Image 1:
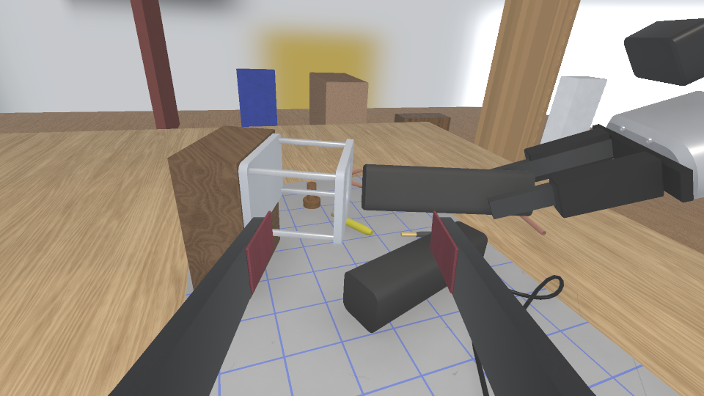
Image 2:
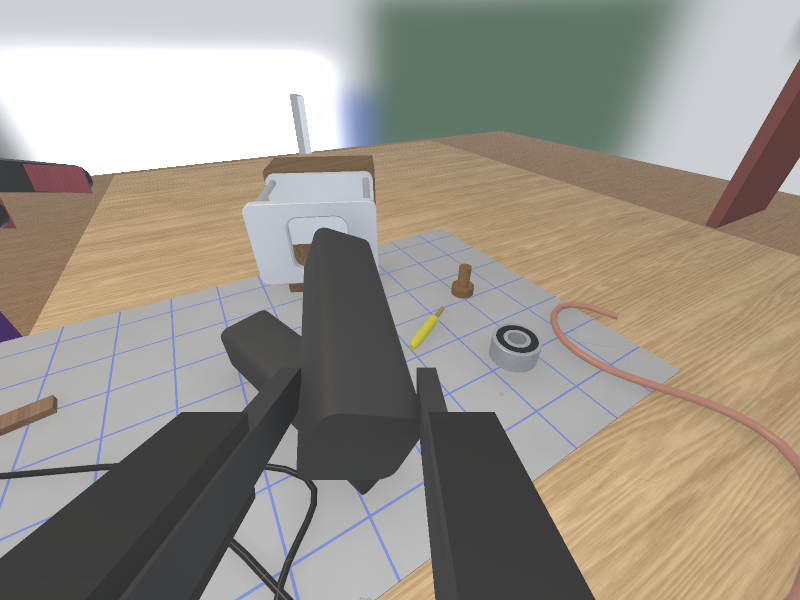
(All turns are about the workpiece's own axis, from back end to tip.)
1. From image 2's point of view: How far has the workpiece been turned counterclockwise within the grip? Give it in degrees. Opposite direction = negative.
-24
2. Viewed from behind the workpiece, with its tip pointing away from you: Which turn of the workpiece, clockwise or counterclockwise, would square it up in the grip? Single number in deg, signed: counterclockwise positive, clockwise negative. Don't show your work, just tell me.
24
